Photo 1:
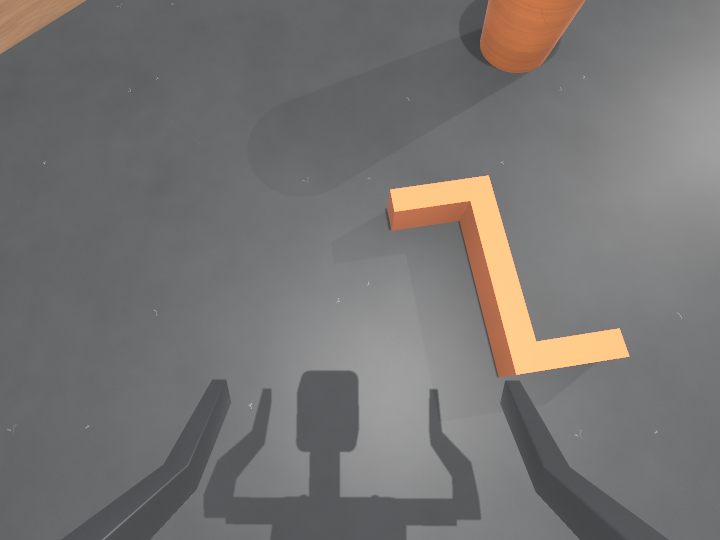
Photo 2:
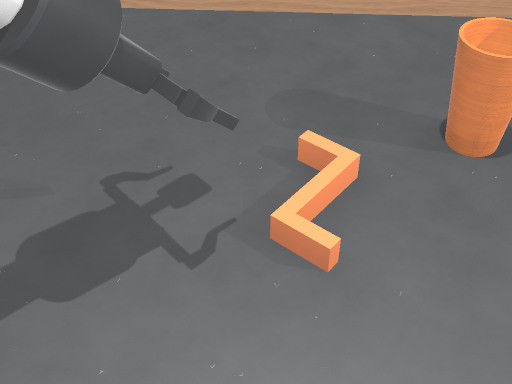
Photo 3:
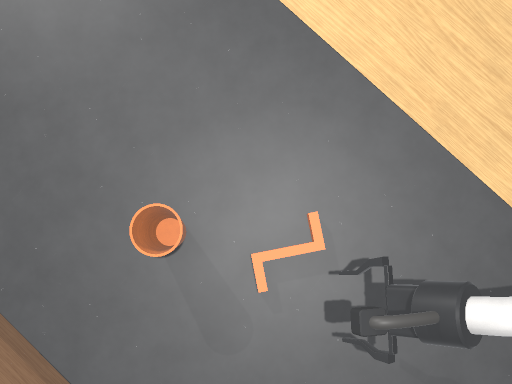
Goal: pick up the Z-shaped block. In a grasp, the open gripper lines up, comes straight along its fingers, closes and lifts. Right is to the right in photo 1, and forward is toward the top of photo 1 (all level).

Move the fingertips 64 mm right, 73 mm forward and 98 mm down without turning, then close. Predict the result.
It's held firmly, and lifts cleanly.

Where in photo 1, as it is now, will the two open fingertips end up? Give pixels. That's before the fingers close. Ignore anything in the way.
(401, 264) and (542, 264)

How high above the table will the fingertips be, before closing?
8 mm
